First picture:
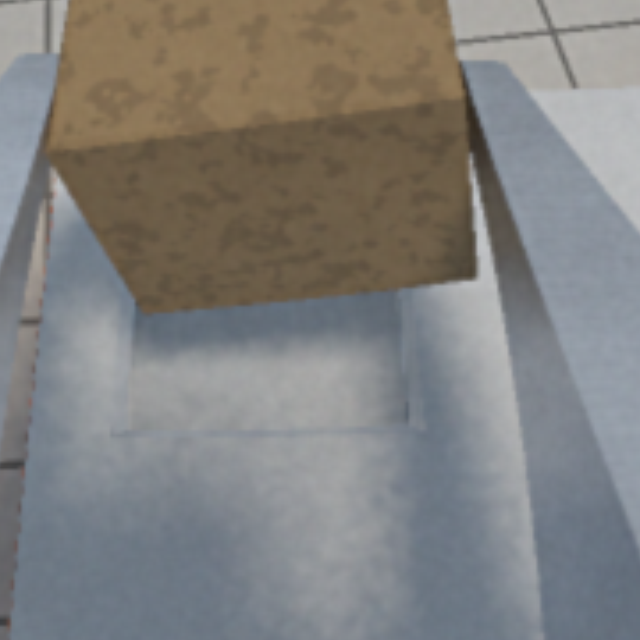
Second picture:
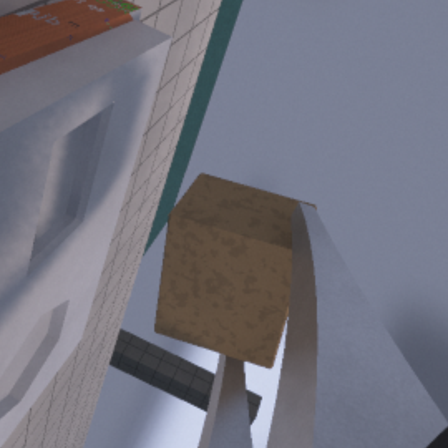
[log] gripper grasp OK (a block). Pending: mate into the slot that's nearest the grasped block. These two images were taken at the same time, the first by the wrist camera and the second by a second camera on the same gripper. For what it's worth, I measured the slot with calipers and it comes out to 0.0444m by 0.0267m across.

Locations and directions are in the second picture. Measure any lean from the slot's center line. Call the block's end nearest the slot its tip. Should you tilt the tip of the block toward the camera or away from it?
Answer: toward

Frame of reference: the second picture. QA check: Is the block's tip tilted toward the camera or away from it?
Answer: The tip is tilted 7° away from the camera.

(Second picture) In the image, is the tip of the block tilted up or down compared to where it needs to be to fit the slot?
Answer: down

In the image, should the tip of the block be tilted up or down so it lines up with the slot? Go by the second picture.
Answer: up

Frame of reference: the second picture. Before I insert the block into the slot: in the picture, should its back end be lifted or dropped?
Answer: Dropped

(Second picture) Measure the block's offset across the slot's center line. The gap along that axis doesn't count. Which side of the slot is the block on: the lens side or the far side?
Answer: the far side

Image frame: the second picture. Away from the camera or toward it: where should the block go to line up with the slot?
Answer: Toward it

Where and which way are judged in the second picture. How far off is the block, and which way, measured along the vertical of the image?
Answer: 3 mm toward the bottom

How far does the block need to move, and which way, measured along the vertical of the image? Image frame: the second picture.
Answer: 3 mm toward the top

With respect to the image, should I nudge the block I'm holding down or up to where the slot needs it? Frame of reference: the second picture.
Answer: up
